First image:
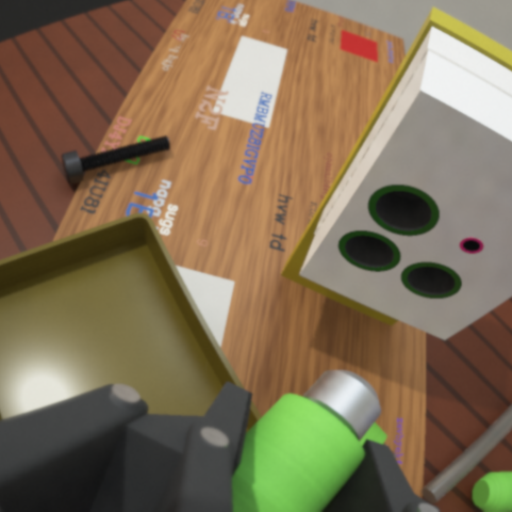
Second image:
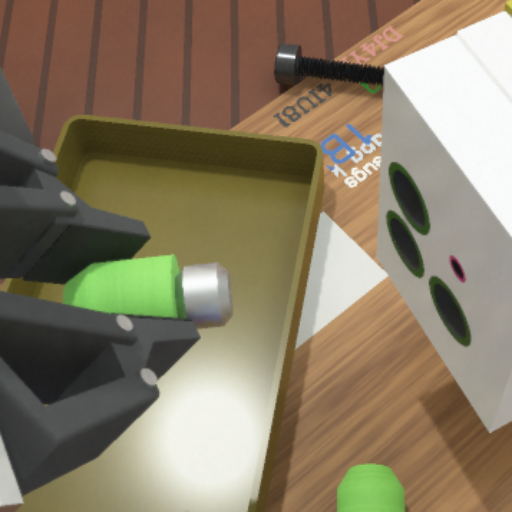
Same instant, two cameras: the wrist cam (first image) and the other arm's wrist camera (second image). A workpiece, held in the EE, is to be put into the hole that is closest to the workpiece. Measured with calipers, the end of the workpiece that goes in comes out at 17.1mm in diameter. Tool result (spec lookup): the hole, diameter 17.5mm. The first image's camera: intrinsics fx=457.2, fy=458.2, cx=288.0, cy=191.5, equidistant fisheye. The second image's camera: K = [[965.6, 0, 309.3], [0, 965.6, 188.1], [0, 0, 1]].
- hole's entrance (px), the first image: [403, 211]
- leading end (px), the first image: [356, 387]
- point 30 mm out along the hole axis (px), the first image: [383, 293]
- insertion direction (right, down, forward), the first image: [0.33, -0.69, 0.64]
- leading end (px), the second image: [230, 293]
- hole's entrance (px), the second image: [408, 198]
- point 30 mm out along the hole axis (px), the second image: [313, 243]
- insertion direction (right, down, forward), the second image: [0.89, -0.40, 0.22]
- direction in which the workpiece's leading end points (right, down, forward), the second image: [0.99, -0.11, 0.02]
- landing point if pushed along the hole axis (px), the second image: [410, 208]
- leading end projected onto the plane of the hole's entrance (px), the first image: [402, 219]
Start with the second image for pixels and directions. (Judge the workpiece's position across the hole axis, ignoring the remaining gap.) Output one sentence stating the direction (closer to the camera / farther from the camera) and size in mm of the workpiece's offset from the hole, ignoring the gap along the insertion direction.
The workpiece is 2.3 mm farther from the camera.
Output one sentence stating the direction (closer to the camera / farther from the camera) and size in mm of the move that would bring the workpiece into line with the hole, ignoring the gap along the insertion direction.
Move it 2.3 mm closer to the camera.
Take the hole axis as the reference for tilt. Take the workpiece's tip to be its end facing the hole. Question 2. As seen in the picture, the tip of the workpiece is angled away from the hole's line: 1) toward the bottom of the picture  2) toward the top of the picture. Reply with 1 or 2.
1
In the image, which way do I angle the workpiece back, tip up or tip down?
Tip up
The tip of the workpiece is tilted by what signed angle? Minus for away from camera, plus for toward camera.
+10.4°
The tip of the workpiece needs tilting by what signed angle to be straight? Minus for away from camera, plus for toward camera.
-10.4°
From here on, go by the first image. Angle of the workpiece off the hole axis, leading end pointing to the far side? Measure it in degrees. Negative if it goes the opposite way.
7.2
